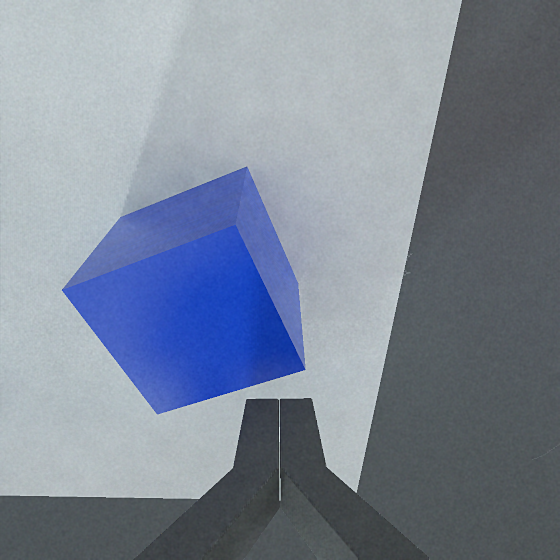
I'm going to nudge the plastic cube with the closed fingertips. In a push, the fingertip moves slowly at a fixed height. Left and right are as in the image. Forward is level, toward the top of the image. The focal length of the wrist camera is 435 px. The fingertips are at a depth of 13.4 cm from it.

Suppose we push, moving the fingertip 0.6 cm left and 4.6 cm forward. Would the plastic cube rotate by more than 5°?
Yes

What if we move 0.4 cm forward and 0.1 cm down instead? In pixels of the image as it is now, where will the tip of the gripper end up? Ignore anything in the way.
[279, 409]

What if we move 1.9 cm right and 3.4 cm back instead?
[333, 487]

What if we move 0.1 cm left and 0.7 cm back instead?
[277, 434]
